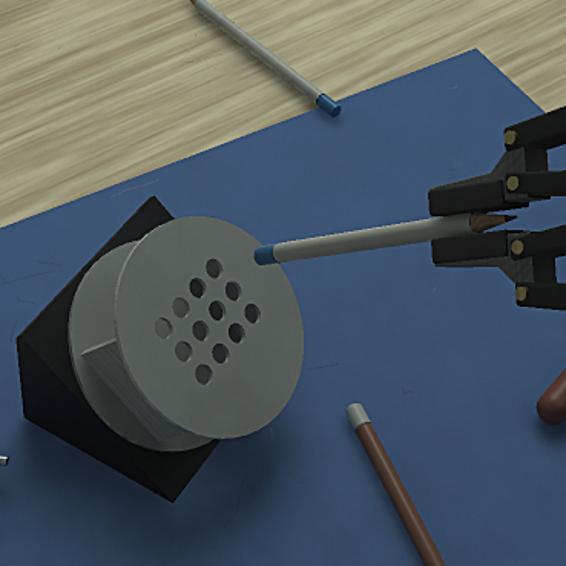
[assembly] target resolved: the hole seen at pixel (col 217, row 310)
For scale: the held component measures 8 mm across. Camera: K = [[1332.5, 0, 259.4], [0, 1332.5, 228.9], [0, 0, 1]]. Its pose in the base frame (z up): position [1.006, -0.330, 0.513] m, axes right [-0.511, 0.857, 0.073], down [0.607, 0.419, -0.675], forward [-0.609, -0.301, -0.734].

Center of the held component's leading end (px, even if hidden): [259, 256]
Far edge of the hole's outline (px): [225, 307]
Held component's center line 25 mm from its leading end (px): [297, 250]
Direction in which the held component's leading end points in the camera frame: [-0.60, 0.11, 0.79]
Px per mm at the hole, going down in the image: 2.3
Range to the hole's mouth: 57.7 cm
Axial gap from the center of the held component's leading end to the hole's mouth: 37 mm
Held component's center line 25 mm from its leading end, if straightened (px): [296, 240]
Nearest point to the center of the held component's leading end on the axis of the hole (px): [267, 291]
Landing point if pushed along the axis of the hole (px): [210, 277]
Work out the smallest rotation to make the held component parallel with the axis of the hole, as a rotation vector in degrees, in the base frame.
[7, -5, 4]
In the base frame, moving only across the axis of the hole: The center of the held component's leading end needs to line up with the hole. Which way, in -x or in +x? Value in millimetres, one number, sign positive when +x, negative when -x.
9
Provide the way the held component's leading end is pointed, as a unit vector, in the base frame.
[-0.11, -0.71, -0.70]
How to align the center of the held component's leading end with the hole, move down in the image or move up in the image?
Down
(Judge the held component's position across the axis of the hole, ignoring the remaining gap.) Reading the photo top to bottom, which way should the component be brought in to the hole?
Toward the bottom
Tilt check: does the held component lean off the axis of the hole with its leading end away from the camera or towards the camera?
Away
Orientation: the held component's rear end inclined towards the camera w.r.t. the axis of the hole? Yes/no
Yes
